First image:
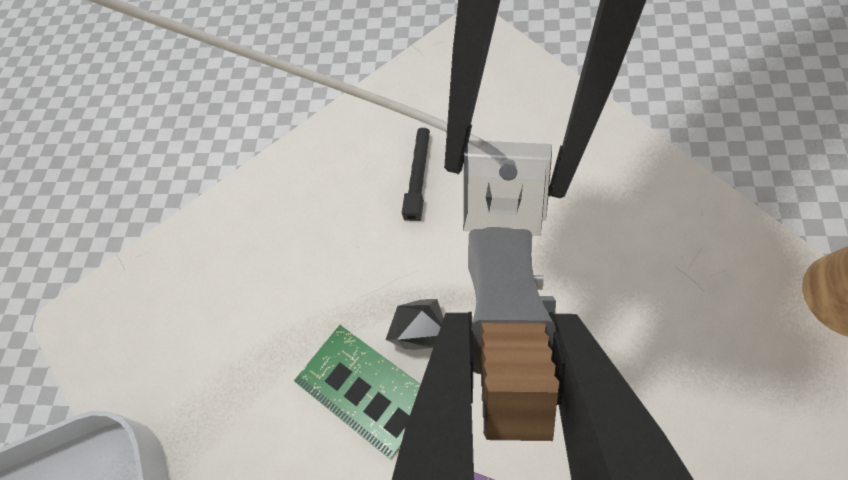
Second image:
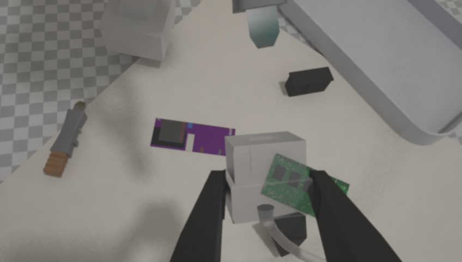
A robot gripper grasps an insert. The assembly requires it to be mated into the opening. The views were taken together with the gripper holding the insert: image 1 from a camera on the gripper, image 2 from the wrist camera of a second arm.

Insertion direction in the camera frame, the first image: [0.16, -0.50, 0.85]
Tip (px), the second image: (264, 47)
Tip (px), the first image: (497, 231)
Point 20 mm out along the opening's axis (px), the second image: (260, 76)
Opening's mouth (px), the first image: (503, 206)
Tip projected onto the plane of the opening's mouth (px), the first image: (504, 182)
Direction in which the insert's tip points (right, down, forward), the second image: [0.16, 0.95, 0.27]
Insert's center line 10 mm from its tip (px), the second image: (259, 11)
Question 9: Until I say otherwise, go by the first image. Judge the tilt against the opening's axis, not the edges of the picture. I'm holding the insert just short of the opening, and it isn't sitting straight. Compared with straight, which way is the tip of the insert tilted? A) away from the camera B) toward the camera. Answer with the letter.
A
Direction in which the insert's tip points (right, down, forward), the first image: [0.03, -0.44, 0.90]
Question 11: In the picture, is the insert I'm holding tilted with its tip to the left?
Yes
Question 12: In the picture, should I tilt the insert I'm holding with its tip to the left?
No
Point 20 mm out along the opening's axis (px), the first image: (497, 241)
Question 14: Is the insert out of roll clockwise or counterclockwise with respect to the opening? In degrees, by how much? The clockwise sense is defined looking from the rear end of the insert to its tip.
0°
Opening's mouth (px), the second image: (262, 138)
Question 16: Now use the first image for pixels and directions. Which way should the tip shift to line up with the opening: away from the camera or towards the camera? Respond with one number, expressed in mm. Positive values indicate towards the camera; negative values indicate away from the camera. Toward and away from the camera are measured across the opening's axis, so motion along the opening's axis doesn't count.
-7.6
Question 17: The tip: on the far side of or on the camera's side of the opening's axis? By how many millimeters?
7.6 mm to the camera's side
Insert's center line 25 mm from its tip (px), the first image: (503, 283)
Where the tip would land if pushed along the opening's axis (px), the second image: (268, 142)
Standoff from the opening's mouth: 28.3 mm
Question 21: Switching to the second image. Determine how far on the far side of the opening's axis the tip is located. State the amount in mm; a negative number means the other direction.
-7.4
